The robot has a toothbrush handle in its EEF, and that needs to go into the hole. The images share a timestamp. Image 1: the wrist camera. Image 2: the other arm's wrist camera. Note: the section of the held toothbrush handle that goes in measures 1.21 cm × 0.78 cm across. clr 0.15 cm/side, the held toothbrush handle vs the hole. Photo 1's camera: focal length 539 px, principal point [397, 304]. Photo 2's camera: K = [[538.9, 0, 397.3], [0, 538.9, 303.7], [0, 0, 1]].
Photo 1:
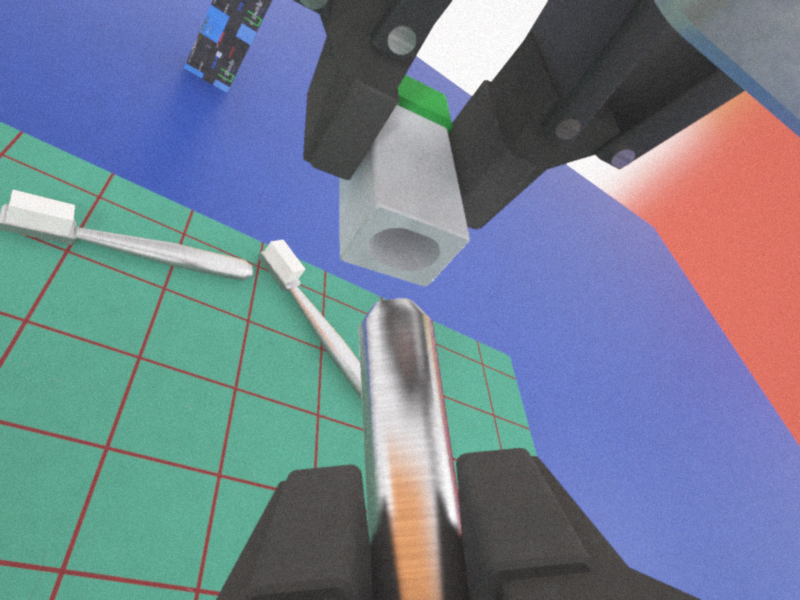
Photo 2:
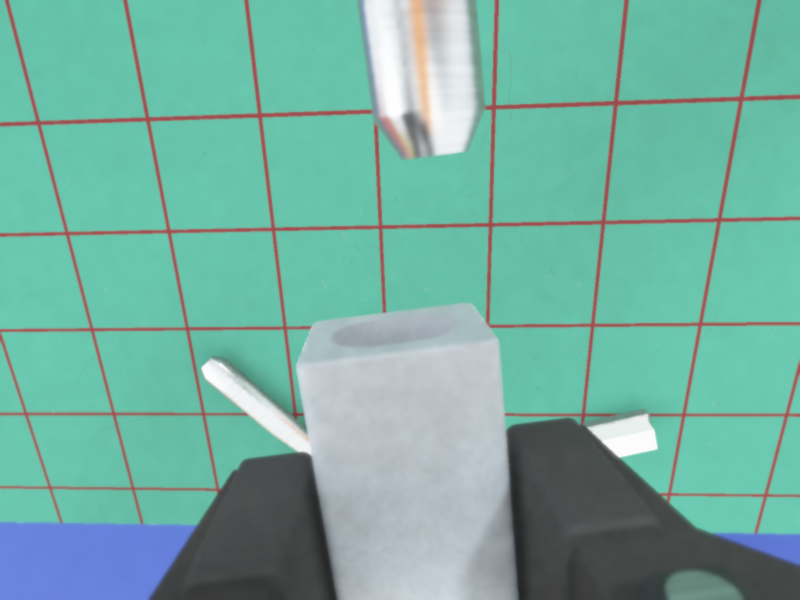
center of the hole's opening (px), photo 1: [404, 250]
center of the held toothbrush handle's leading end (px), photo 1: [393, 307]
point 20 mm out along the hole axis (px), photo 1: [413, 333]
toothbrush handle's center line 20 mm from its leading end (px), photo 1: [404, 417]
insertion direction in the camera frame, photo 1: [-0.07, -0.80, 0.60]
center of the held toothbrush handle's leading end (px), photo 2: [435, 155]
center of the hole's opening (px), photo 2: [394, 329]
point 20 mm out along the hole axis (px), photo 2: [372, 153]
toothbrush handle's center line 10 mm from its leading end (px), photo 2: [423, 49]
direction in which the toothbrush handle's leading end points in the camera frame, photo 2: [0.13, 0.96, 0.24]
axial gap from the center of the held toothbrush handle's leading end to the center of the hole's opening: 18.9 mm
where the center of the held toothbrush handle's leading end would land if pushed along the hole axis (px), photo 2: [452, 333]
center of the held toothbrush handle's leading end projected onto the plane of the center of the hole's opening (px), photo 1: [386, 227]
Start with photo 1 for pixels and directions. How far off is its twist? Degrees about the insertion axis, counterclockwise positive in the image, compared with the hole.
+33
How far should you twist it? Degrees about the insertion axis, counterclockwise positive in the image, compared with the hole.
-33
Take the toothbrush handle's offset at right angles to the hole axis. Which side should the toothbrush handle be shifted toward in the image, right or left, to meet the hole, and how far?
Right, 3.0 mm
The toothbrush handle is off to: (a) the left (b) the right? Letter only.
a
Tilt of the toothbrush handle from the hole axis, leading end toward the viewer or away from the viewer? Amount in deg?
1° toward
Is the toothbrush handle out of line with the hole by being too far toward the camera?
Yes
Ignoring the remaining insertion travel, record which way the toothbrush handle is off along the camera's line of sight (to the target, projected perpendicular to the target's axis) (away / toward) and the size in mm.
Toward, 6.8 mm
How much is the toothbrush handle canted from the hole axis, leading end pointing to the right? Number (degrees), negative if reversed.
-1
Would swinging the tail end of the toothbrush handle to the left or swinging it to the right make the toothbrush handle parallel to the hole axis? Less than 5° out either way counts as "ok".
ok
